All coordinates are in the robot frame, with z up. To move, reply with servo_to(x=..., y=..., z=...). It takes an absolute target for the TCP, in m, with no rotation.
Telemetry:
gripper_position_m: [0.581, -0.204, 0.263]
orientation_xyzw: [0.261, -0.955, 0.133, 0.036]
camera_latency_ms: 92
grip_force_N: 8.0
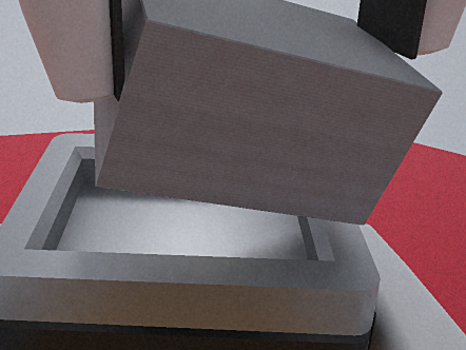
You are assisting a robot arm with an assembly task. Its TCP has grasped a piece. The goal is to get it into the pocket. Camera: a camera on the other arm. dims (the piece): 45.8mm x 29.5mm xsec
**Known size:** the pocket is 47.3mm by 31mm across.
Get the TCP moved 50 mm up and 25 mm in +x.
servo_to(x=0.606, y=-0.204, z=0.313)
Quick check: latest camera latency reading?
92 ms
